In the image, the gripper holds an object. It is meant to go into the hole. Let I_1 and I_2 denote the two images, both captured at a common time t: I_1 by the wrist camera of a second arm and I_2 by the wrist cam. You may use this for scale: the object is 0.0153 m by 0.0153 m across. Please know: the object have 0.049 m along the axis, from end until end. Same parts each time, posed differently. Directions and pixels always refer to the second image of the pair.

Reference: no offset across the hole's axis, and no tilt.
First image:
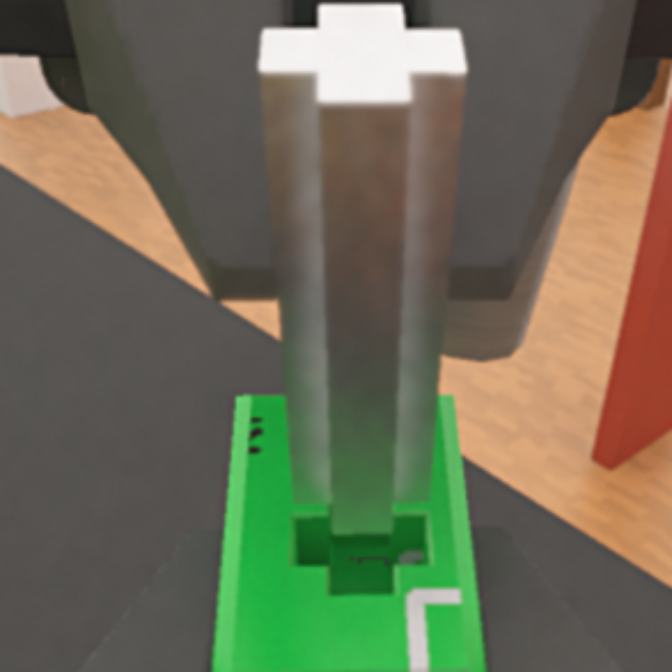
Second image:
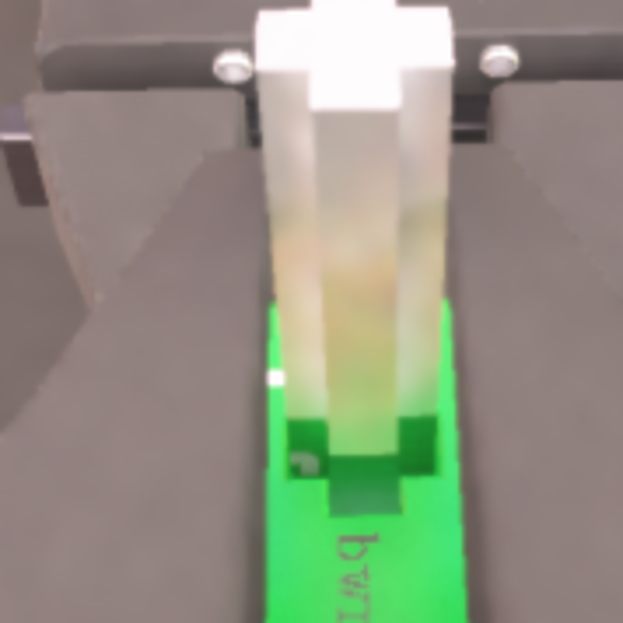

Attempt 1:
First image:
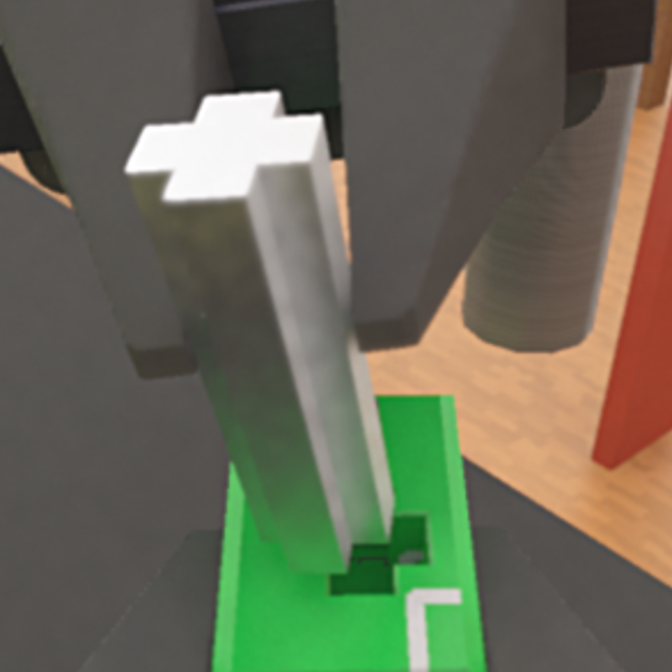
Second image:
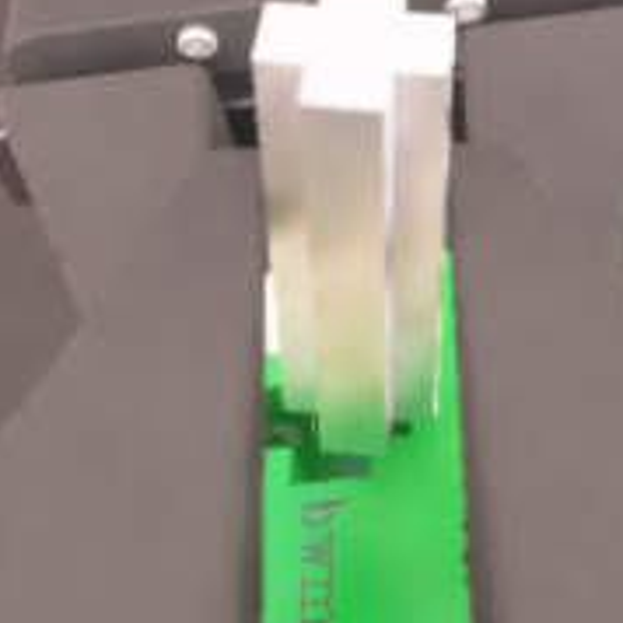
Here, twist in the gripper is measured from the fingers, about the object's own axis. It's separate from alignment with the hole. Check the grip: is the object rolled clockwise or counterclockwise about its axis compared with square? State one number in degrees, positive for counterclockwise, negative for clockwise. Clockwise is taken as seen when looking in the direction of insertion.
-8.0
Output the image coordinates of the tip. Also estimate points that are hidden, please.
(362, 389)

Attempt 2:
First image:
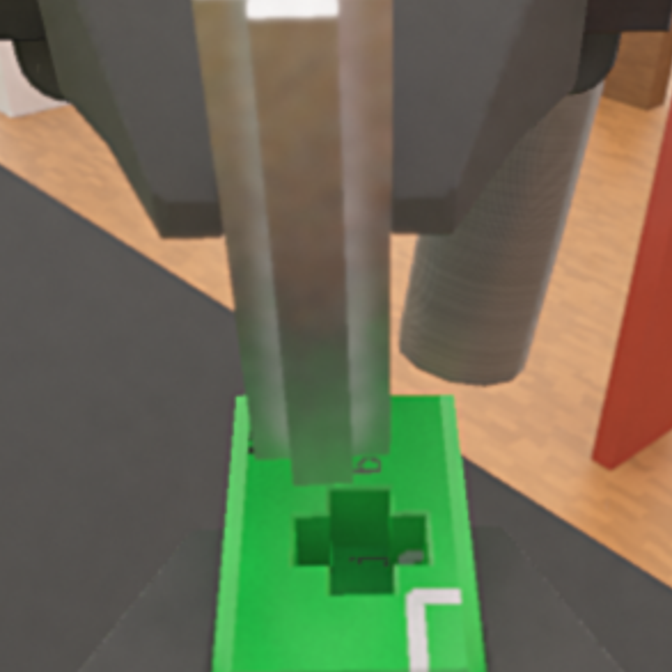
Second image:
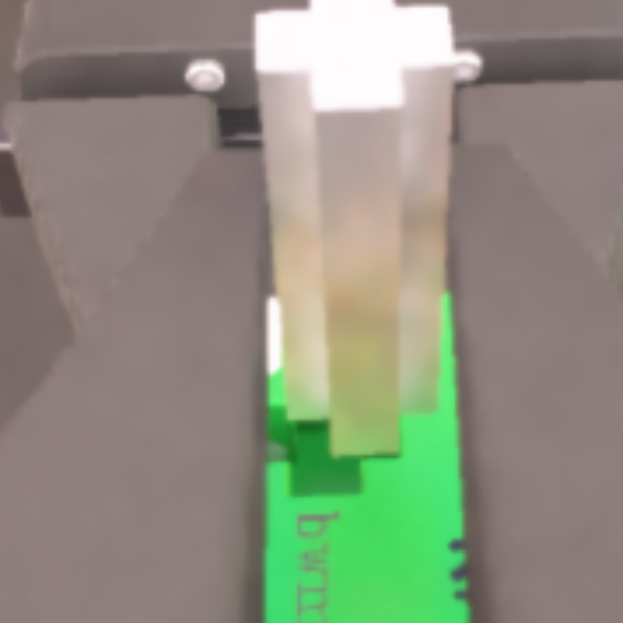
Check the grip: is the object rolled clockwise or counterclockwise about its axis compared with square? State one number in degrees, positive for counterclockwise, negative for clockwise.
1.5
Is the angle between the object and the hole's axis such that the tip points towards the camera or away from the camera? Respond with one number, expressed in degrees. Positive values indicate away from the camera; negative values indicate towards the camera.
2.6
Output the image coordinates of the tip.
(361, 389)

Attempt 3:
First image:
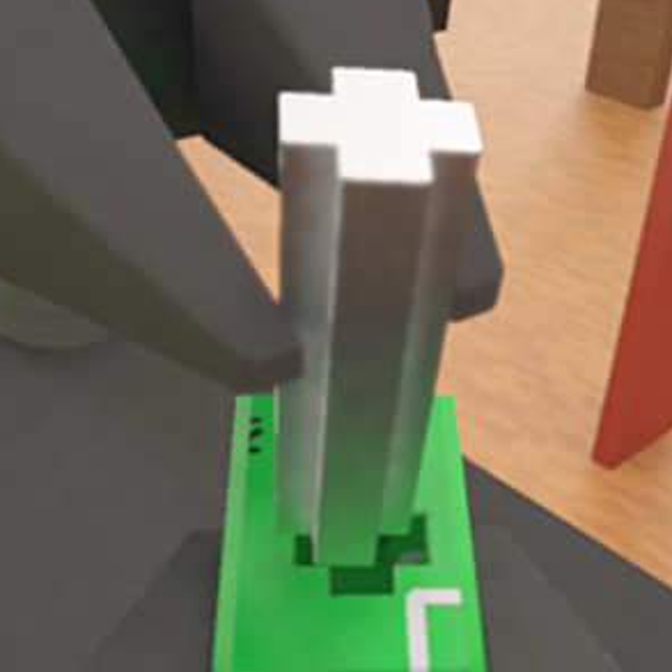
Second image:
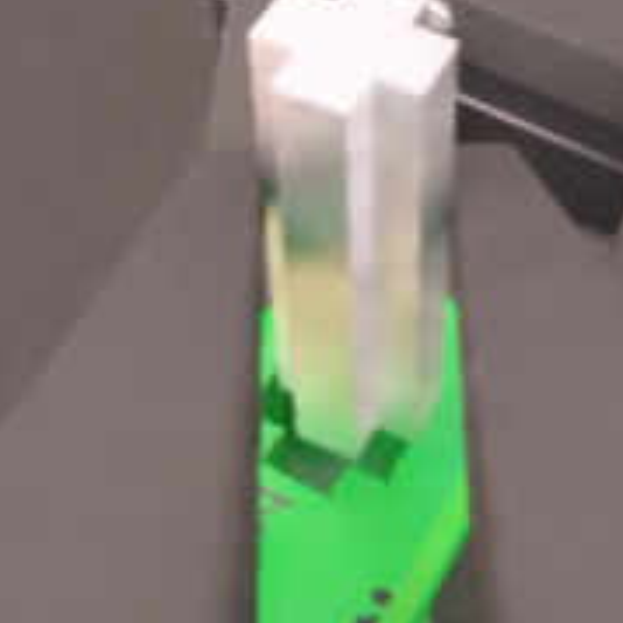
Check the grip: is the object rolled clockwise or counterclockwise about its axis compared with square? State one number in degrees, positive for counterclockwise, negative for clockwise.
-27.8
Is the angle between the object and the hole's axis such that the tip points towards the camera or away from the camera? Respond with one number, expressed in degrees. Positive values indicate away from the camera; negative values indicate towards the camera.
-3.6
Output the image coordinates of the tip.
(361, 389)

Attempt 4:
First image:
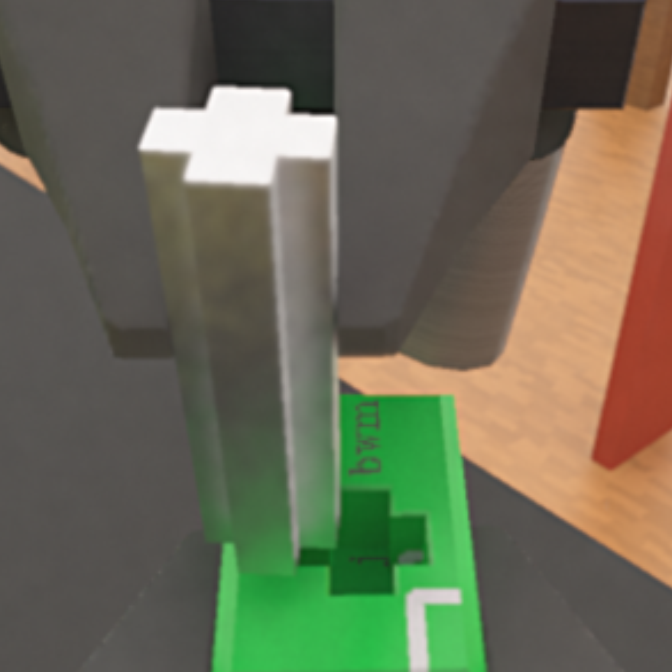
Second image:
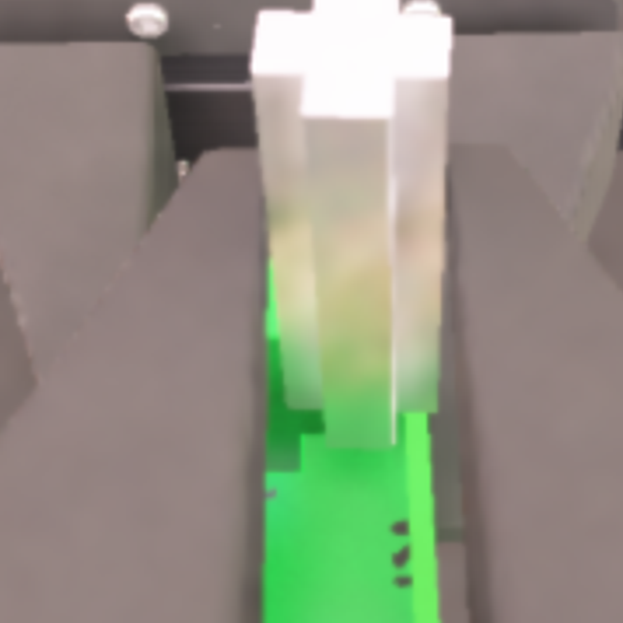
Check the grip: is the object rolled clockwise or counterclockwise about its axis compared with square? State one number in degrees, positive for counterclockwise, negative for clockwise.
-4.2
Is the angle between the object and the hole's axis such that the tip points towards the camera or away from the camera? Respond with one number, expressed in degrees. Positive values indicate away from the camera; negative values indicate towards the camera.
1.6
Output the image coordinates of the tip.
(363, 383)
